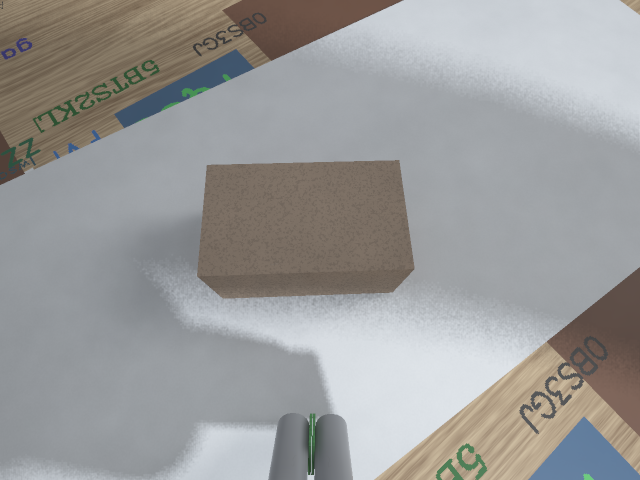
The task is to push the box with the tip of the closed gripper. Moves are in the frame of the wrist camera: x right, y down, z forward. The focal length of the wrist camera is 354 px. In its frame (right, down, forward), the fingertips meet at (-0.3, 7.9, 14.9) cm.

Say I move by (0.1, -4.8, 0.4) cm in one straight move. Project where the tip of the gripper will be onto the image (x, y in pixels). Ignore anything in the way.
(314, 312)

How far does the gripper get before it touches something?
All the way

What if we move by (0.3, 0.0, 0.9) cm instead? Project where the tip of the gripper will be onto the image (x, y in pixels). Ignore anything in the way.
(320, 416)

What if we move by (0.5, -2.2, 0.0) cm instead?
(324, 373)

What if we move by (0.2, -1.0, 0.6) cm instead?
(316, 397)

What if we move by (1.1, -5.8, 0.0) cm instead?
(337, 290)
